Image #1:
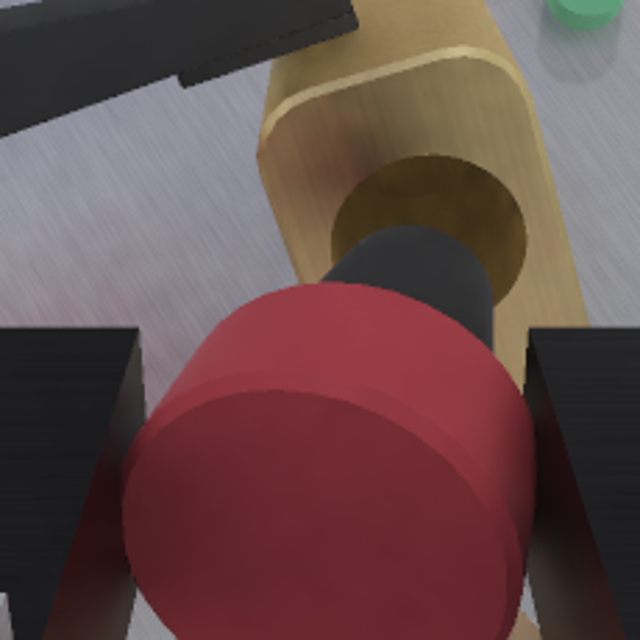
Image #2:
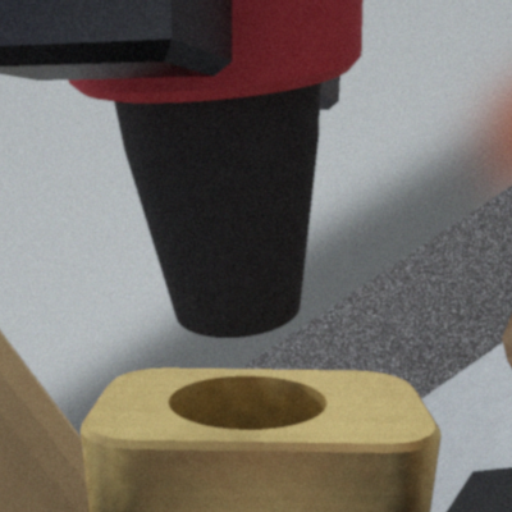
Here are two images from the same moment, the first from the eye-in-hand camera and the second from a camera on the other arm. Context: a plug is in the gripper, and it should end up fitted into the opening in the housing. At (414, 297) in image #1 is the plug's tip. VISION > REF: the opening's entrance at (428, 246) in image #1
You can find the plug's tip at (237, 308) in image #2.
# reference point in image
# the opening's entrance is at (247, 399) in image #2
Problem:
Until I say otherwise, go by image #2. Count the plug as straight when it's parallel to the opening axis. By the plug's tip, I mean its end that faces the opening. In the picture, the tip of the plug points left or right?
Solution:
right

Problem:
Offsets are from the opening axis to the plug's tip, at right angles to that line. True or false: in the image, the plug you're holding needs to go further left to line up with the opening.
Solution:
False

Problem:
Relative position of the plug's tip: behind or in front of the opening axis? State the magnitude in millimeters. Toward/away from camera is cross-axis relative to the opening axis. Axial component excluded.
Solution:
2 mm in front

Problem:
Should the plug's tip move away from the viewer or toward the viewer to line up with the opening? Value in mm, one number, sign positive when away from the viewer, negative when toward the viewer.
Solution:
+2

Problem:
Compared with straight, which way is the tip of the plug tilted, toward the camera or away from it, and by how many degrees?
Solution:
Away from the camera, 13°

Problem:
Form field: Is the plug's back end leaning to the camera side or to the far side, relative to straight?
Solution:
The back end leans 13° to the camera side.
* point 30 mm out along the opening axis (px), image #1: (452, 386)
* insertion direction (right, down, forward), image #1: [0.00, -0.41, 0.91]
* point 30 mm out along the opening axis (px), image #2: (249, 172)
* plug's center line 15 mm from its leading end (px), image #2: (226, 190)
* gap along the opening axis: 14 mm
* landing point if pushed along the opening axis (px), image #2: (237, 405)
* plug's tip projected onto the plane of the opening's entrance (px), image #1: (406, 242)

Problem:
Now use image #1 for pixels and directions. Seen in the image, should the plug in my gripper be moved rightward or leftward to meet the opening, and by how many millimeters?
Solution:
Rightward, 2 mm
